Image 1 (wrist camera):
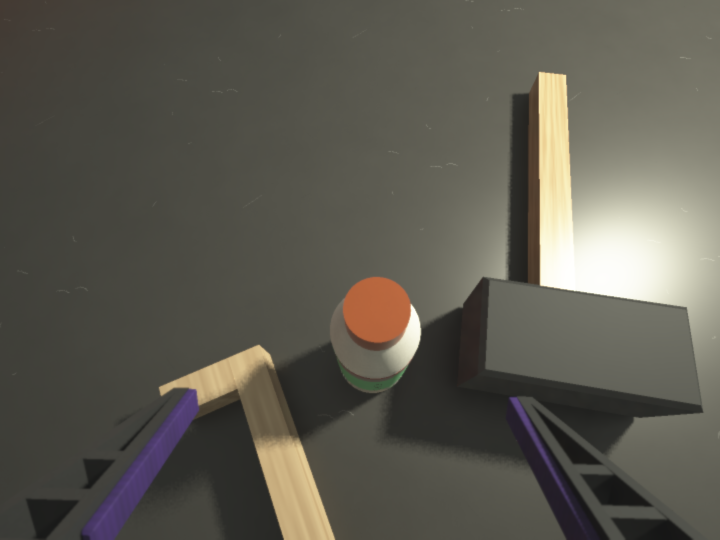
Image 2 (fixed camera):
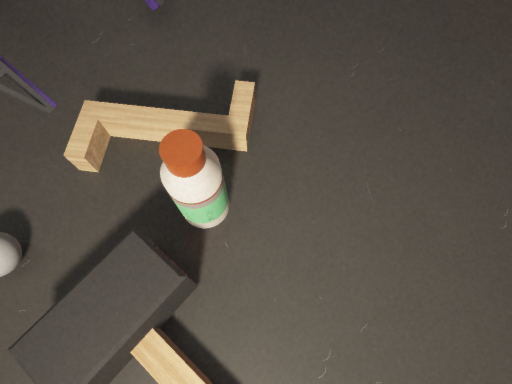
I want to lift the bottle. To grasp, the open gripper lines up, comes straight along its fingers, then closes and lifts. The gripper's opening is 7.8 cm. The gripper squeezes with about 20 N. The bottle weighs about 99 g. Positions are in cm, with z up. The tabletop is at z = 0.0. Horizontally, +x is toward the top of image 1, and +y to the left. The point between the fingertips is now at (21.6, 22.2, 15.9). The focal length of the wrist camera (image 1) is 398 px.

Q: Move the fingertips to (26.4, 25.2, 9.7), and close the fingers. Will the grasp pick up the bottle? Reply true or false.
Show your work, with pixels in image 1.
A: Open fingertips: (202, 300) and (376, 304)
Their height above the table: 9.7 cm
Way in: a finger hits the bottle at (382, 327).
Answer: false

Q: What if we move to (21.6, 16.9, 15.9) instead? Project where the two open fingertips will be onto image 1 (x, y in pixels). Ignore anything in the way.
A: (405, 398) and (718, 407)

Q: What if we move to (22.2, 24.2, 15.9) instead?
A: (126, 374) and (425, 381)

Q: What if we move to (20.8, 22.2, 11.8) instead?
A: (241, 434) and (469, 440)

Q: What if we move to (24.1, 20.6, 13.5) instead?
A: (285, 327) and (520, 332)
